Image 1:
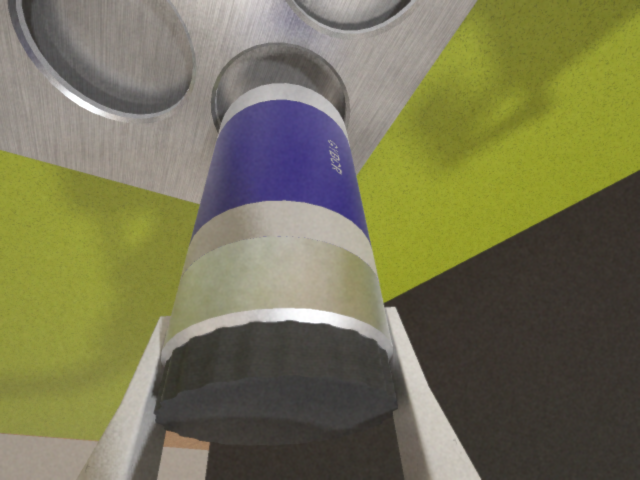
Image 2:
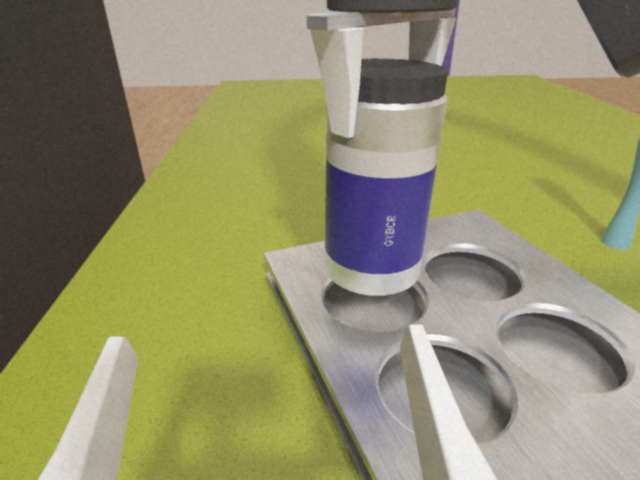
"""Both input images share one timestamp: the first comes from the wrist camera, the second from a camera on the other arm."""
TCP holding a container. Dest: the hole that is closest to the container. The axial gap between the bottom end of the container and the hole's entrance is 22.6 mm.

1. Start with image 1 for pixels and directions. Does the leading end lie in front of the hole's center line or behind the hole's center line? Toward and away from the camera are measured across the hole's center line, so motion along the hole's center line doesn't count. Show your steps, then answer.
Image 1: leading end at (284, 144), hole at (282, 117)
Image 2: leading end at (371, 267), hole at (374, 294)
Let g be the gap along the axis, d the offset away from image 1's camera, and s the offset to the right in image 1
s ≈ 1.5 mm
In image 1 it looks 13.4 mm out along the axis: 0.49 g + 0.87 d - 0.01 s = 13.4
In image 2 it looks 18.2 mm out along the axis: 0.79 g + 0.39 d - 0.47 s = 18.2
Solving: g = 22.6 mm, d = 2.7 mm
=> Behind

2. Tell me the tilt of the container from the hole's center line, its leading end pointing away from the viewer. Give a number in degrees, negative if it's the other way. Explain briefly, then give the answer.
Leading end at (284, 144)
50 mm back along its center line: (283, 211)
If it were straight, that would be at (284, 212)
The difference has a component of 1.4 px toward the viewer
At about 1.7 px/mm, that's 1.4 / 1.7 = 0.8 mm
Its back end leans asin(0.8 / 50) = 1° that way, so its leading end points away from the viewer
=> +1

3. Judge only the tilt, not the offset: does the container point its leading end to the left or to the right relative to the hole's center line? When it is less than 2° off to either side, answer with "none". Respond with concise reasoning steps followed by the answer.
Leading end at (284, 144)
50 mm back along its center line: (283, 211)
If it were straight, that would be at (284, 212)
The difference has a component of 0.9 px to the left
At about 2.38 px/mm, that's 0.9 / 2.38 = 0.4 mm
Its back end leans asin(0.4 / 50) = 0° that way
=> none

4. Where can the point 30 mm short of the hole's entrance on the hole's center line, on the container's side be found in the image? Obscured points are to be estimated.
(281, 148)

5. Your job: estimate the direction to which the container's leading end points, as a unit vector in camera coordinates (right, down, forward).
[-0.06, -0.74, 0.67]

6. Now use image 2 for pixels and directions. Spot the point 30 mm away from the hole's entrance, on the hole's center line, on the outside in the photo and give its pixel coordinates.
(376, 259)

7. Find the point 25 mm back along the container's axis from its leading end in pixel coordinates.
(374, 236)

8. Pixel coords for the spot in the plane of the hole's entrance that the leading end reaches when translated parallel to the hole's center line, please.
(369, 293)

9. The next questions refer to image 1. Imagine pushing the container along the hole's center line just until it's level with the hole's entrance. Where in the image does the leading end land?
(284, 122)
